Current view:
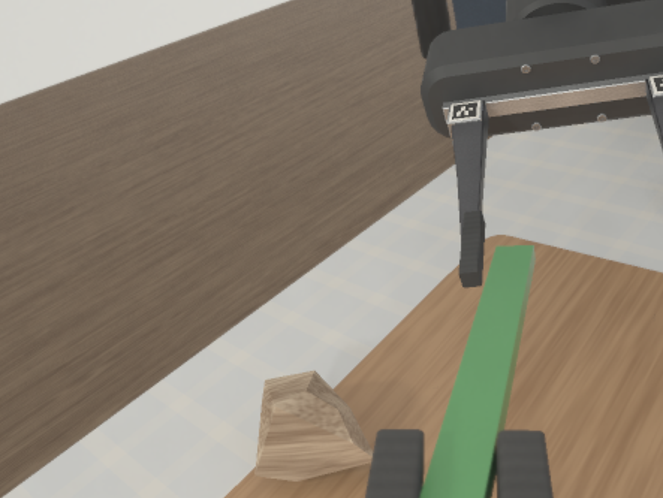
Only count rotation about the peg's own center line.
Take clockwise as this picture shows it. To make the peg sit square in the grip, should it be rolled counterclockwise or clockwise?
clockwise
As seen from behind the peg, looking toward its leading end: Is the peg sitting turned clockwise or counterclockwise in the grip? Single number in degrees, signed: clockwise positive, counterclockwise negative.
-9
